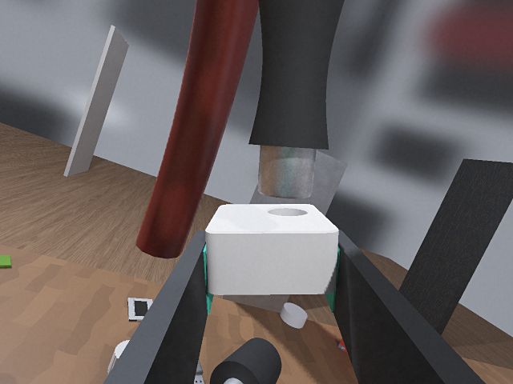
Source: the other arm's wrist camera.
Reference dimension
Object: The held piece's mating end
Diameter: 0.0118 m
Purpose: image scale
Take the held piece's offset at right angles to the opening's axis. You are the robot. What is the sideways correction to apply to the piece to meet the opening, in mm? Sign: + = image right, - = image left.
+1 mm

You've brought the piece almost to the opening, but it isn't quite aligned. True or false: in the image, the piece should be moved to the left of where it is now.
False

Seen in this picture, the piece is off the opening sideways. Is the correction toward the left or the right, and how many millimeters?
Toward the right, 1 mm

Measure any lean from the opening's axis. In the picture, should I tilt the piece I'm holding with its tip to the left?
No

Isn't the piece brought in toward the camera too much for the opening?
Yes

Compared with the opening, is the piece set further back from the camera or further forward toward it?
Further forward
